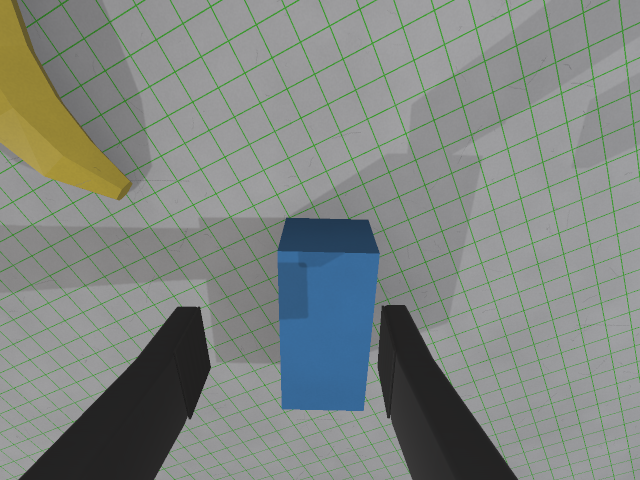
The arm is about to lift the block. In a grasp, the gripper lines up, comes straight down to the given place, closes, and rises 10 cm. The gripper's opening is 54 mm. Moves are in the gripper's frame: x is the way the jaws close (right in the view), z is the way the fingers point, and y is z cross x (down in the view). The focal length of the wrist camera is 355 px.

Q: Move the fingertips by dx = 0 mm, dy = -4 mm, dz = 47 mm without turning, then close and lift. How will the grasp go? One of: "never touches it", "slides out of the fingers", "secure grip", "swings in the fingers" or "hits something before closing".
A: hits something before closing

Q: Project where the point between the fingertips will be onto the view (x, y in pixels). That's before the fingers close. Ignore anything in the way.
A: (300, 258)

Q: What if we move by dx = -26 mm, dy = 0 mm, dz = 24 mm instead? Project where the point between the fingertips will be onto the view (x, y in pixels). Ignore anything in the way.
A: (228, 295)

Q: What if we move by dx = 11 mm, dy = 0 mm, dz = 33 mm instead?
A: (325, 282)

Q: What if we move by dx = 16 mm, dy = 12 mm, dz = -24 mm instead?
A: (349, 431)

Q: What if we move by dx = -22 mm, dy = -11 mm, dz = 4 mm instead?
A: (220, 300)

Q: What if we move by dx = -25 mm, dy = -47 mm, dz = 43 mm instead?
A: (228, 157)

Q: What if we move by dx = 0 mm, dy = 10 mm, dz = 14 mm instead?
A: (296, 332)
